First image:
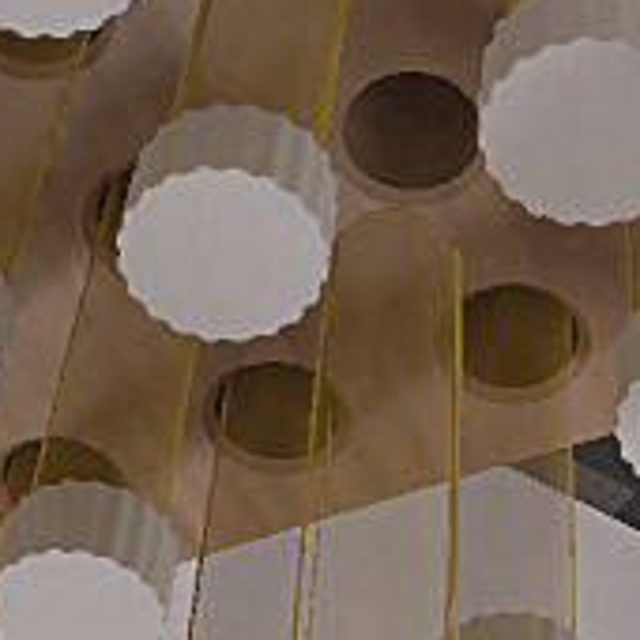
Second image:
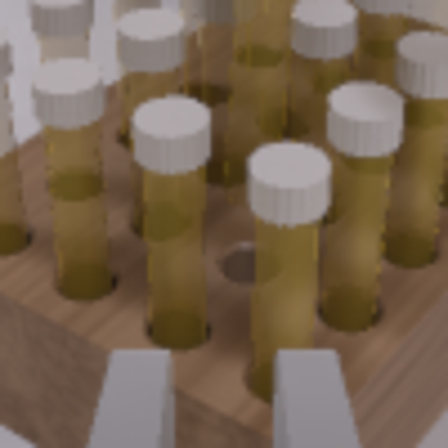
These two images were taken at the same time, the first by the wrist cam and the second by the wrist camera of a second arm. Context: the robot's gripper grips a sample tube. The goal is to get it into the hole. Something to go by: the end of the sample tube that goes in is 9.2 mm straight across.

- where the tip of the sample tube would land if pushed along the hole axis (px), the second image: [248, 261]
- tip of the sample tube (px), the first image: [395, 258]
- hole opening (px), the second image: [250, 262]
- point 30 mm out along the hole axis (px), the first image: [389, 394]
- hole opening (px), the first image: [411, 138]
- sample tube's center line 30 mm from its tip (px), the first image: [379, 539]
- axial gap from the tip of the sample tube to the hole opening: 15.2 mm
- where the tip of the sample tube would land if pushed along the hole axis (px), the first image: [406, 140]
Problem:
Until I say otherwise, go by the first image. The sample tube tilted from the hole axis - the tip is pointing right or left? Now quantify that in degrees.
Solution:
left, 1°
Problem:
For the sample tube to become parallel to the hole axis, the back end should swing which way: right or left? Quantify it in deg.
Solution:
left, 1°
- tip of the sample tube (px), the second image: [249, 194]
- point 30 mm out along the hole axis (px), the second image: [252, 122]
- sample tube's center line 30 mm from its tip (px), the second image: [262, 41]
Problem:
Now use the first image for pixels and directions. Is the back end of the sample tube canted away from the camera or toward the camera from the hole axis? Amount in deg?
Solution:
toward, 3°
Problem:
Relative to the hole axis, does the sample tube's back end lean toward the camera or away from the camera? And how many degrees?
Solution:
toward, 3°
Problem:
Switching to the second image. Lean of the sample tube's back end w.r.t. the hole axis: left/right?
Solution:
right
